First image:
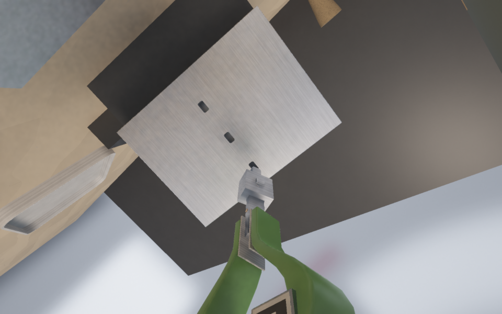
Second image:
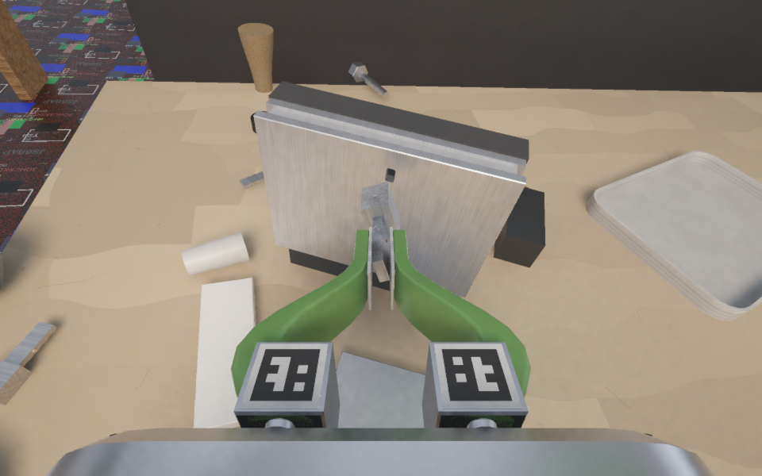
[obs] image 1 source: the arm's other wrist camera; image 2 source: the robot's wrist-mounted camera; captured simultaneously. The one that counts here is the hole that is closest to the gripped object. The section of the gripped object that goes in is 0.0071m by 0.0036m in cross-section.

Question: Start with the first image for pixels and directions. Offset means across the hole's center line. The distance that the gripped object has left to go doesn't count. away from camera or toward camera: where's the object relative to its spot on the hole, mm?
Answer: toward camera, 1.1 mm
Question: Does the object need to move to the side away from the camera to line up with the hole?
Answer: Yes
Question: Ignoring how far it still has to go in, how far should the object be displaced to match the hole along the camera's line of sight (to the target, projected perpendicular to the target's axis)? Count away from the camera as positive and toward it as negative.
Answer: +1.1 mm
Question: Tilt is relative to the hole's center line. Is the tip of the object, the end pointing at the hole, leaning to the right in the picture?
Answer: Yes
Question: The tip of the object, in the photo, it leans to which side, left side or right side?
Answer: right
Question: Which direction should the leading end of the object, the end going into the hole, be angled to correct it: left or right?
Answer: left
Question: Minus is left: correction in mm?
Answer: -1.3 mm
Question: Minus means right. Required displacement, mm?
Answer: 1.3 mm
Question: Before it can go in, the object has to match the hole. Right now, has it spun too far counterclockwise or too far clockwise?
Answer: counterclockwise
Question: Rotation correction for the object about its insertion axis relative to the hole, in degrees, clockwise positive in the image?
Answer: +25
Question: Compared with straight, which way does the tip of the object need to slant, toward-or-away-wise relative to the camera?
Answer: Away from the camera
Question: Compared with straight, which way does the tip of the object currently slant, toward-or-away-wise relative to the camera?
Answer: Toward the camera
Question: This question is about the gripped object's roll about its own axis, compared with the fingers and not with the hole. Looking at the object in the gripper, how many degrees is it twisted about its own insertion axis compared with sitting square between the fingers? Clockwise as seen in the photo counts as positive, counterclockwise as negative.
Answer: -17°
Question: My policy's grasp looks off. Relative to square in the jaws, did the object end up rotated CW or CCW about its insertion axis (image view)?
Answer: CCW
